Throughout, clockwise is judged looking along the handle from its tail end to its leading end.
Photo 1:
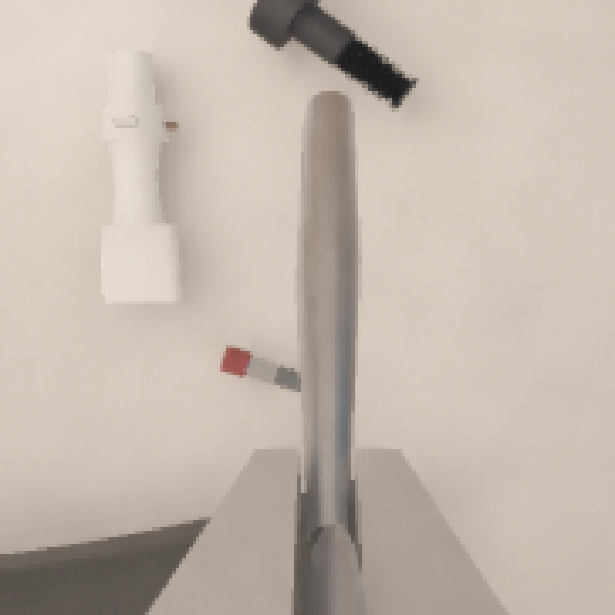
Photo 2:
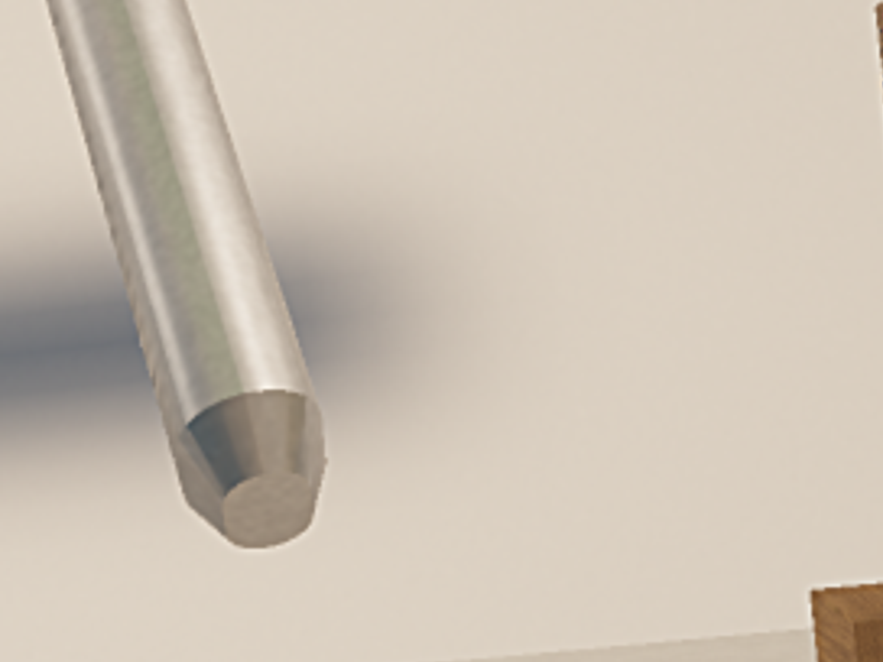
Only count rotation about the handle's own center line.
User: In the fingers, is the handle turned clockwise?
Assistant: Yes
